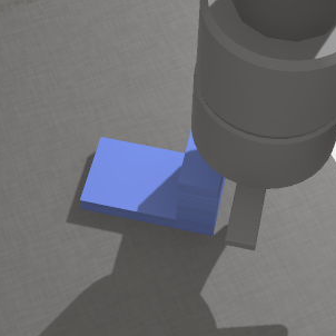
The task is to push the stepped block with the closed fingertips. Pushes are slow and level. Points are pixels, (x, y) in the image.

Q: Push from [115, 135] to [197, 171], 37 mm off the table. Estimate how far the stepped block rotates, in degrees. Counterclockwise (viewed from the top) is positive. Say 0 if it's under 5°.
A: 0
